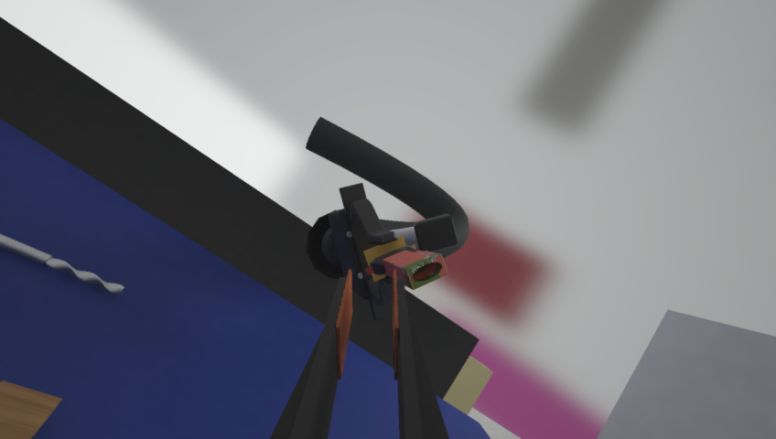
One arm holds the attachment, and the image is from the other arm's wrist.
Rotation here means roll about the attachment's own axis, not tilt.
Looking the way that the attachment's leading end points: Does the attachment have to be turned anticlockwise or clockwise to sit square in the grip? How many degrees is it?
5° anticlockwise
